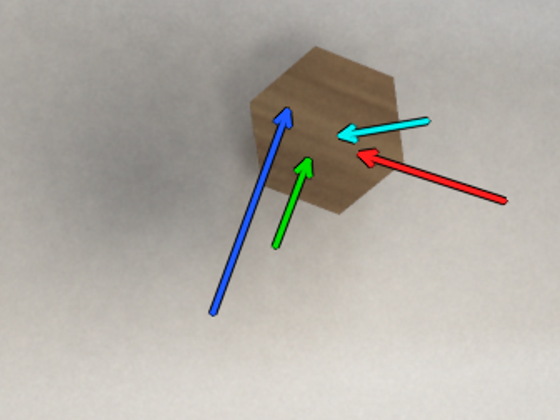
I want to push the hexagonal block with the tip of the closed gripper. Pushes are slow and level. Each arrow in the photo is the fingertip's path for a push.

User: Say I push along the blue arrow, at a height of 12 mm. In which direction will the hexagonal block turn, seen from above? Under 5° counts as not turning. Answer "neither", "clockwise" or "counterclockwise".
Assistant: clockwise

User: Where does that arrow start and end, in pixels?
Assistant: From [212, 313] to [287, 111]
